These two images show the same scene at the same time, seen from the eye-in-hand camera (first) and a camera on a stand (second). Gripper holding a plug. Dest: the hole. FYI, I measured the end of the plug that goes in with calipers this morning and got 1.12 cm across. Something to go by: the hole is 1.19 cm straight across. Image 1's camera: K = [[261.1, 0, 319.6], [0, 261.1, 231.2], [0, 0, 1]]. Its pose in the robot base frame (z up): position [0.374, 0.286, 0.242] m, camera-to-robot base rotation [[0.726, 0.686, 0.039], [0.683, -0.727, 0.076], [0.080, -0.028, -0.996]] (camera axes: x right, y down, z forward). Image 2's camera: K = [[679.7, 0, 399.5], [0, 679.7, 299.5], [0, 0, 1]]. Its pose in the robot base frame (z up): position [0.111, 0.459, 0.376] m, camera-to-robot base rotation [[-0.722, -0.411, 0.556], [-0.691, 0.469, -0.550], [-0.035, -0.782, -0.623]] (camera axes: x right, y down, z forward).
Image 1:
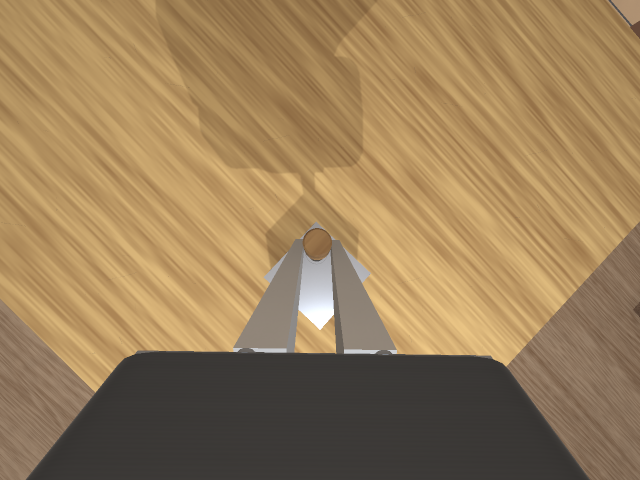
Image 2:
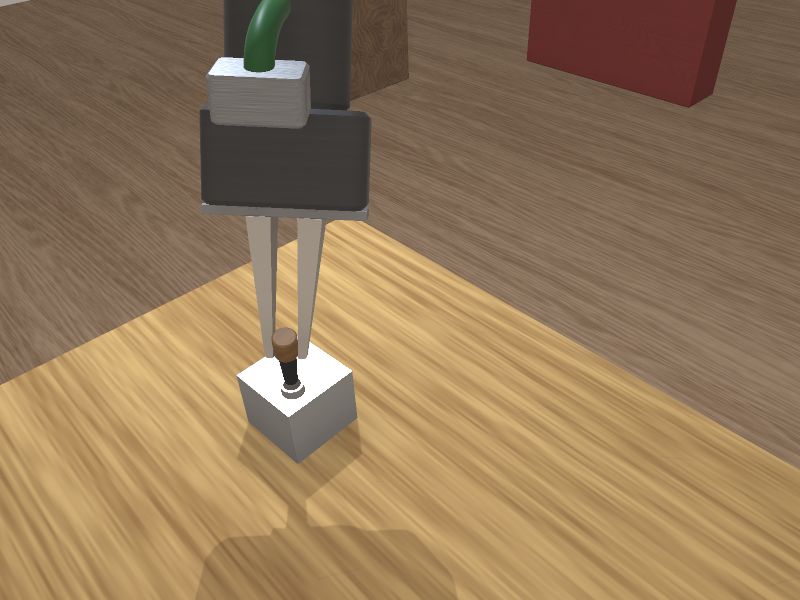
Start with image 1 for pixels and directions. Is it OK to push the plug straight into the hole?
No. Tilt the plug's back end 4 degrees right and 11 degrees toward the bottom of the picture, pivoting on its tip. Then guide it straight in.
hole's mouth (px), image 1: [316, 253]
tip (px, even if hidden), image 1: [317, 253]
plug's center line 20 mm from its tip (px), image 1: [317, 249]
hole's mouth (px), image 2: [292, 384]
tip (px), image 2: [291, 379]
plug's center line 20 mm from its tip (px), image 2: [288, 361]
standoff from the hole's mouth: 4.3 mm
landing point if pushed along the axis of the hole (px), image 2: [292, 384]
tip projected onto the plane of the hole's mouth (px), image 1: [316, 253]
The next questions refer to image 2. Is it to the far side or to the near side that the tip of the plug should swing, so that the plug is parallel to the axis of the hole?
near side
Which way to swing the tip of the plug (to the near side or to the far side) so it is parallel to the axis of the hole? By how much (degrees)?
11 degrees to the near side
